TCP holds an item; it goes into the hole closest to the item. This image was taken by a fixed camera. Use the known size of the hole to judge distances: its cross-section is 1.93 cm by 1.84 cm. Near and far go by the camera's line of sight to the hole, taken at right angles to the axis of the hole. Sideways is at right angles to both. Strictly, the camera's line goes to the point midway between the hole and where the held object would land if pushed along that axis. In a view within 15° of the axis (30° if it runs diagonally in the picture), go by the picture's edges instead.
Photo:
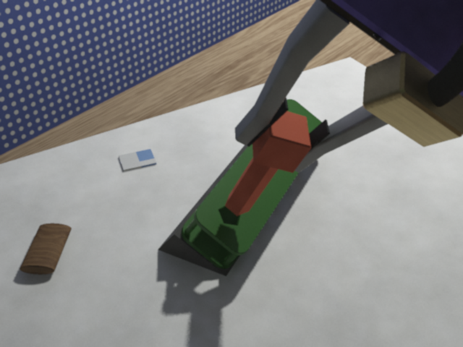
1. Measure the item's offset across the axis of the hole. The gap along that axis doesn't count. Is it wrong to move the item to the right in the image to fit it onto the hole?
No

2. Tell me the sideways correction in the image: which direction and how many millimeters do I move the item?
Right, 1.2 mm

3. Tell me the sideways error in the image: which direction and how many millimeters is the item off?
Left, 1.2 mm

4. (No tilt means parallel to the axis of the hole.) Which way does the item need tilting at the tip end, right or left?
Left

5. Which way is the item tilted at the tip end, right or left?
Right
